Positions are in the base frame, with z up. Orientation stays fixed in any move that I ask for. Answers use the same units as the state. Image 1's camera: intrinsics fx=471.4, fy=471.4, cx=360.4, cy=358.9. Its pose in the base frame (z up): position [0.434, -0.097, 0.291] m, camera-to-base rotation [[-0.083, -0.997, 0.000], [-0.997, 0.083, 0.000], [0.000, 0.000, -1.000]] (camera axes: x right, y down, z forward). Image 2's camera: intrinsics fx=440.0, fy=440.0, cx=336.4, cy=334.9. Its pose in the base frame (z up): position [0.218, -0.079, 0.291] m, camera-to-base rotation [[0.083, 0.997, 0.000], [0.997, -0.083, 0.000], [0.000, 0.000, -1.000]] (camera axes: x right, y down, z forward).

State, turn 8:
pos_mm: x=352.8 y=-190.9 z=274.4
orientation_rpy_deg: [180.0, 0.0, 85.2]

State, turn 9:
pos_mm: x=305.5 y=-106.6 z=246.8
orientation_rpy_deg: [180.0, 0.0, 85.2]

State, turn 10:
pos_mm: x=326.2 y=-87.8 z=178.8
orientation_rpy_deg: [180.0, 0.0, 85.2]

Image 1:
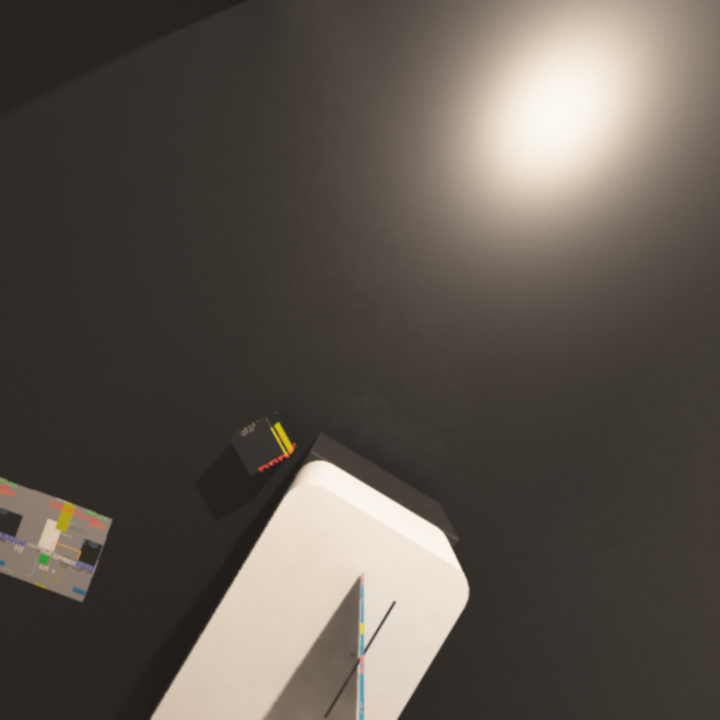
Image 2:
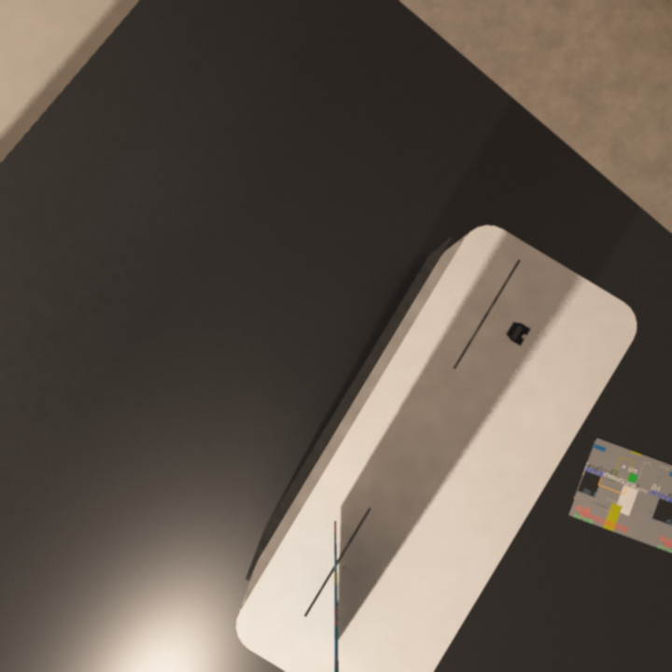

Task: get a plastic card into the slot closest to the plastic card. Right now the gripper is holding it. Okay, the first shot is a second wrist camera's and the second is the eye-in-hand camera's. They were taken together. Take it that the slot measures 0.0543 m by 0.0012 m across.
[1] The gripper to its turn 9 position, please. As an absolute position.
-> x=305.5 y=-106.6 z=246.8
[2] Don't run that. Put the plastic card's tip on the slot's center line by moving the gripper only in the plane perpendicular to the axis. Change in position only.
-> x=-7.8 y=1.7 z=0.0
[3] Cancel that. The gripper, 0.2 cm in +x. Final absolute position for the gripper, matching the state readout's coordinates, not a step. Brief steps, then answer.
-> Now at x=326.2 y=-87.8 z=178.8
Move by x=2.0 y=0.0 z=0.0
x: 326.2 + 2.0 = 328.2
y: -87.8 + 0.0 = -87.8
z: 178.8 + 0.0 = 178.8
Answer: x=328.2 y=-87.8 z=178.8
